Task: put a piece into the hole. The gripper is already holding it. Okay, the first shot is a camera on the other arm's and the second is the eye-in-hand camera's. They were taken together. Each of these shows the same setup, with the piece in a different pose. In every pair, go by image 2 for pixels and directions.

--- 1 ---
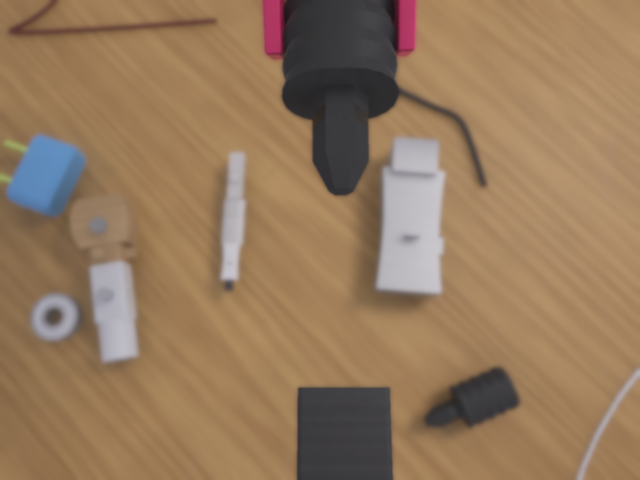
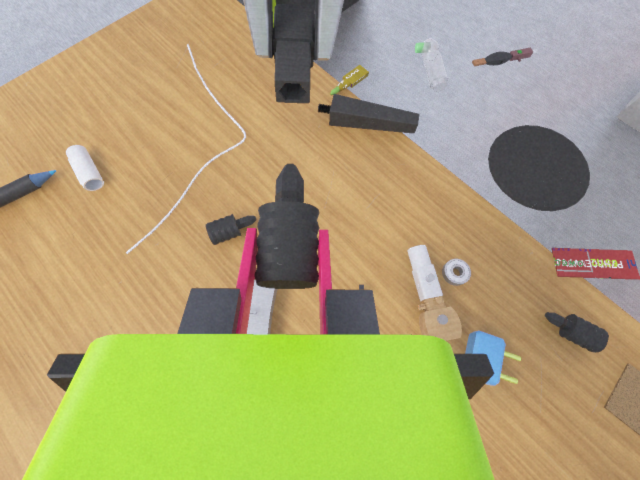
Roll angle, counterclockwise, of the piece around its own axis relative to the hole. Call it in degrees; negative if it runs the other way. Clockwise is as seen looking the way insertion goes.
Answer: 0.0
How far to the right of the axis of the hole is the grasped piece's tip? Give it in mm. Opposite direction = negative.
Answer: 0.0
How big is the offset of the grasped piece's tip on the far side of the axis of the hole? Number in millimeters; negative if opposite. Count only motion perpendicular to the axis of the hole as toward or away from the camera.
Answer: 0.0
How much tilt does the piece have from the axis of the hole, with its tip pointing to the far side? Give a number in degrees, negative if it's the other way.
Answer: 0.0
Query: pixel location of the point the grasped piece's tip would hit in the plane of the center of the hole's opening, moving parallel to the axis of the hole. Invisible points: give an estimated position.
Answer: [292, 92]

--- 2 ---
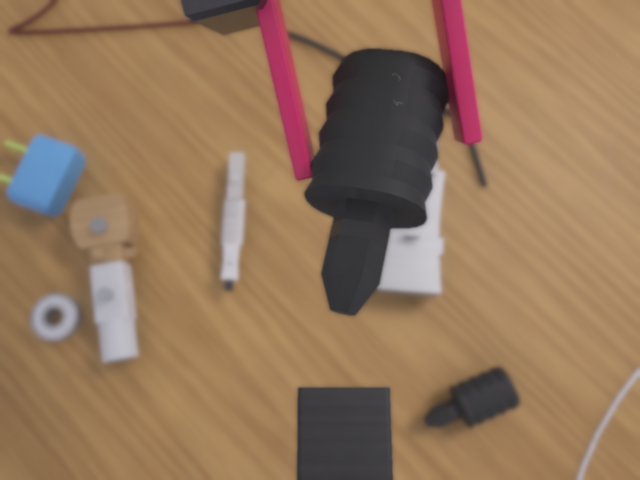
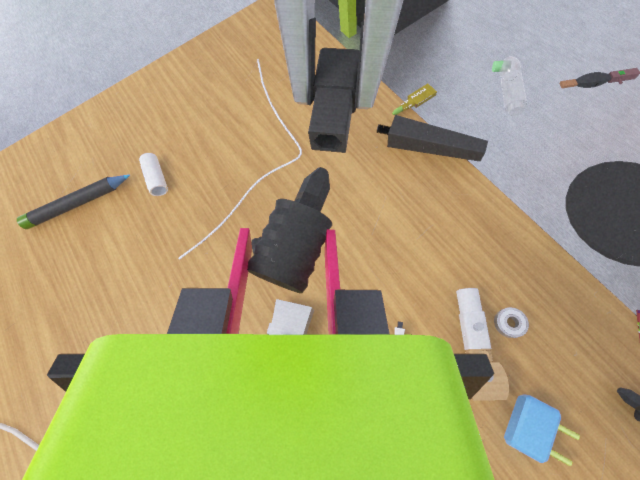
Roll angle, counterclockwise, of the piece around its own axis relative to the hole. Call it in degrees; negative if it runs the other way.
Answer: -7.8
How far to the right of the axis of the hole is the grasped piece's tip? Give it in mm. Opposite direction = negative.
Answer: 0.0
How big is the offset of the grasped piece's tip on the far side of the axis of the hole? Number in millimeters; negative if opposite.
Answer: 0.0
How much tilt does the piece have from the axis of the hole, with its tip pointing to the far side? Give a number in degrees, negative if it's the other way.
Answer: -1.7
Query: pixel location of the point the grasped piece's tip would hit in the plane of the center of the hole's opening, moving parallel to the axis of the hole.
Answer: [327, 142]
